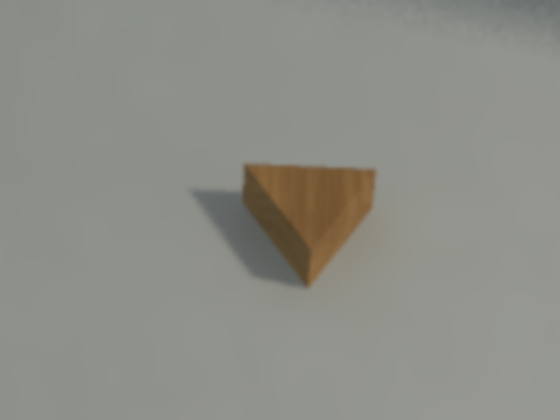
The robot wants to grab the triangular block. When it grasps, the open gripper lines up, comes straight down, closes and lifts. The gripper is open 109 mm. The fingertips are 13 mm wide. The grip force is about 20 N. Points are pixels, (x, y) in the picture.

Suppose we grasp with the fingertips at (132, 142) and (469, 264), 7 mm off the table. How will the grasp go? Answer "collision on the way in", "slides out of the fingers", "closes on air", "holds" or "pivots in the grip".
holds
